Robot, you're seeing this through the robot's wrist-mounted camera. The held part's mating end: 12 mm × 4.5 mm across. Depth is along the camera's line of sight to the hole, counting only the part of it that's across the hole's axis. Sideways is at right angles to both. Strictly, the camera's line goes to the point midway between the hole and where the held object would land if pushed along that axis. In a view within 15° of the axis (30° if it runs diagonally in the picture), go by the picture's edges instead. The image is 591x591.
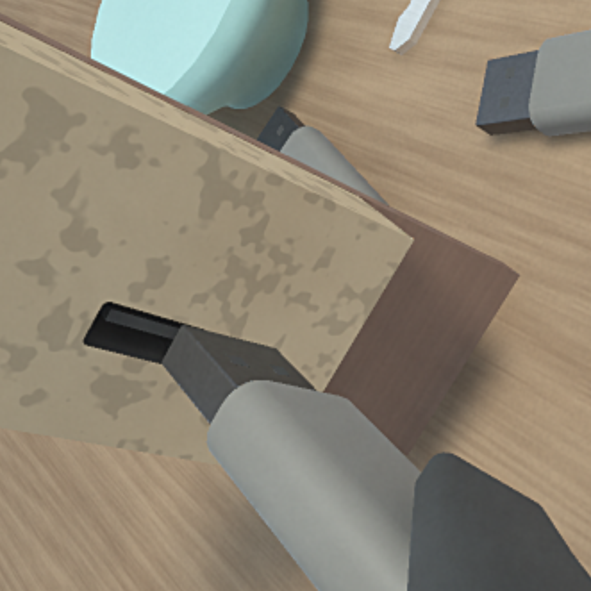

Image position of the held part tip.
(220, 354)
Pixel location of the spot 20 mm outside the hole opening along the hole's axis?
(226, 447)
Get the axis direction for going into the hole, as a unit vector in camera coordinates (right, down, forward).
[-0.57, -0.47, 0.68]
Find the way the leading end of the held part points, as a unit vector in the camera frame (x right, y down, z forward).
[-0.61, -0.47, 0.64]
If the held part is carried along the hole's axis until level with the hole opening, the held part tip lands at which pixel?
(184, 310)
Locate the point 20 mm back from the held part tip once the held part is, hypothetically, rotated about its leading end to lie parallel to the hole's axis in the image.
(317, 475)
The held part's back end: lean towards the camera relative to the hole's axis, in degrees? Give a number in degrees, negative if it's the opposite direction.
-3
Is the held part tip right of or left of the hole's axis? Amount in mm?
5 mm right
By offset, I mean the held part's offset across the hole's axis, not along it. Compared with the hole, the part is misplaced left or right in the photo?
Right
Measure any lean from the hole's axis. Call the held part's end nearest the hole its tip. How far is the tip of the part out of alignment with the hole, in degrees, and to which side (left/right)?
2 degrees, left
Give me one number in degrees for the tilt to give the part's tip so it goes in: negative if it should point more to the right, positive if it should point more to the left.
-2°
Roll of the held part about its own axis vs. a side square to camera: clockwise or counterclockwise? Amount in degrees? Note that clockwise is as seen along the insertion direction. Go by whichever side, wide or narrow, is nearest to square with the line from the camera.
27° counterclockwise
